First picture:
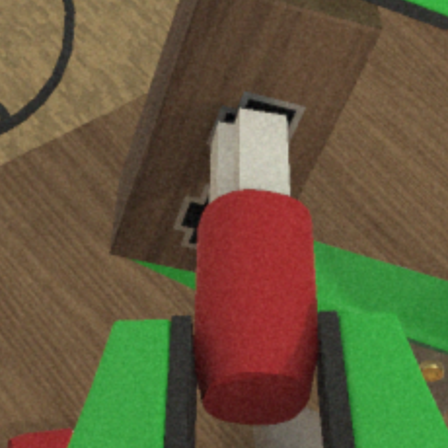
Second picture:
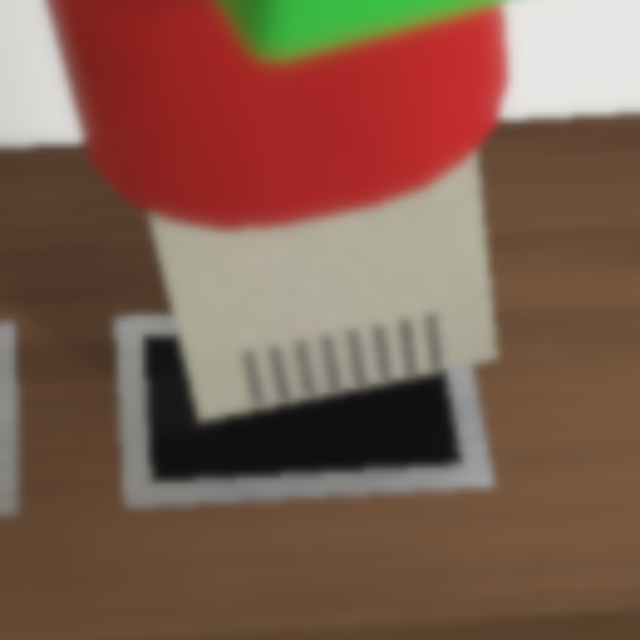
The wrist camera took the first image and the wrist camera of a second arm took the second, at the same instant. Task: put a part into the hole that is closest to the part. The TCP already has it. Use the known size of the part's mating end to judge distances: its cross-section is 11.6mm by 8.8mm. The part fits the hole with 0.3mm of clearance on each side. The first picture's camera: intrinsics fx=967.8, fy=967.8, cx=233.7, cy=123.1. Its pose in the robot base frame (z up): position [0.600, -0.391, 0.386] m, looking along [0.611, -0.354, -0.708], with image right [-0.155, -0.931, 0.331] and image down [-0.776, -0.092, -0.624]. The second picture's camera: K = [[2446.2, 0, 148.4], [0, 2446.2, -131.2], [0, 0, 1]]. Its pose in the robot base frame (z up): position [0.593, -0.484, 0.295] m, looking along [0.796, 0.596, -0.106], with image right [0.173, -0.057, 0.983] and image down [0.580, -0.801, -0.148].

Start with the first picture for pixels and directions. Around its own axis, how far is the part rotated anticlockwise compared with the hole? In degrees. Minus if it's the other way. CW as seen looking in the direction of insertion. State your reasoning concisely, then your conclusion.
Across its tip, its midline runs from (222, 133) to (283, 143)
Matched to the hole, that would run from (223, 132) to (282, 145)
So it's rolled about 5° anticlockwise
Answer: +5
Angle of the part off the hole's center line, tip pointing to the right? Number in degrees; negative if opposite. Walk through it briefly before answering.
Tip at (253, 138)
30 mm back along its center line: (255, 324)
If it were straight, that would be at (257, 304)
The difference has a component of 3.1 px to the left
At about 8.47 px/mm, that's 3.1 / 8.47 = 0.4 mm
Its rear end leans asin(0.4 / 30) = 1° that way, so its tip points to the right
Answer: +1
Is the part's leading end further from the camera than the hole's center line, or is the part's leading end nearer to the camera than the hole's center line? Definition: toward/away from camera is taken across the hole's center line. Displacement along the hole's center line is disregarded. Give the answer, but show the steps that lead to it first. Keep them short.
The first picture: tip at (253, 138), hole at (259, 135)
The second picture: tip at (332, 324), hole at (298, 399)
Let g be the gap along the axis, d the offset away from the first picture's camera, and s the offset to the right in the first picture
s ≈ -0.9 mm
In the first picture it looks 0.4 mm out along the axis: 0.64 g + 0.76 d = 0.4
In the second picture it looks 2.9 mm out along the axis: 0.6 g - 0.36 d - 0.72 s = 2.9
Solving: g = 2.7 mm, d = -1.8 mm
Answer: Nearer
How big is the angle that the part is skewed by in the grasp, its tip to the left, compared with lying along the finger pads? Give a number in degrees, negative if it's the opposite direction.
-1
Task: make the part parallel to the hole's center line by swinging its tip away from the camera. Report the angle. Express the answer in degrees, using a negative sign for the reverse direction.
+8
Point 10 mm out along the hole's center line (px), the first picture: (260, 183)
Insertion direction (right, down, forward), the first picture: [0.00, -0.63, 0.77]
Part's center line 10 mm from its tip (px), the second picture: (304, 163)
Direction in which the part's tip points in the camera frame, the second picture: [0.15, 0.72, 0.68]
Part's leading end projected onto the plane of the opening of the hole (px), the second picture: (331, 367)
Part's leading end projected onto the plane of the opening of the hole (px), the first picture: (252, 126)
